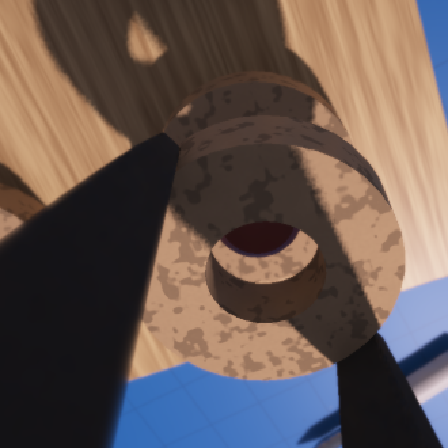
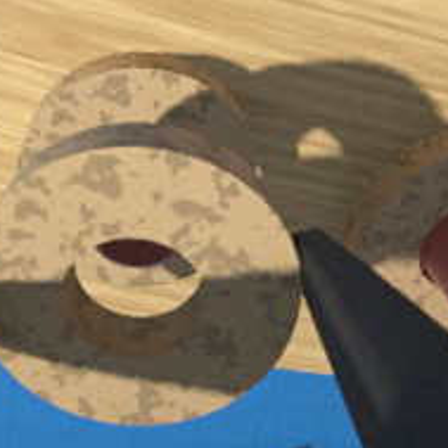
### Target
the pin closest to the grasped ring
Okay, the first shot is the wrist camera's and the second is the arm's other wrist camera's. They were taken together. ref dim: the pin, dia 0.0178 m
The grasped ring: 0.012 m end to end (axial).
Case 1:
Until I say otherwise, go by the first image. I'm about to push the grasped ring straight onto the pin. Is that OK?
No. Swing the grasped ring's back end 6° toward the camera, pivoting on its leading end. Shift the grasped ring 1 mm left. Then guide it straight on.
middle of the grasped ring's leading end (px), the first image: [264, 237]
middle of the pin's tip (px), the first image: [257, 219]
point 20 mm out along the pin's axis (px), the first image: [260, 265]
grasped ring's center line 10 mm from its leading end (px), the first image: [265, 266]
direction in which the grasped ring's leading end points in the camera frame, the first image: [-0.03, -0.51, 0.86]
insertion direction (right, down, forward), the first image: [-0.05, -0.42, 0.90]
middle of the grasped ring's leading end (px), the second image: [138, 262]
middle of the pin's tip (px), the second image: [139, 228]
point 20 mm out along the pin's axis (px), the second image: [141, 293]
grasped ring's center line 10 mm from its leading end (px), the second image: [134, 292]
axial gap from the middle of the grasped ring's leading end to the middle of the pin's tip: 9 mm
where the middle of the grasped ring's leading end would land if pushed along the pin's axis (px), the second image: [138, 234]
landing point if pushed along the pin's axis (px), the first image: [262, 217]
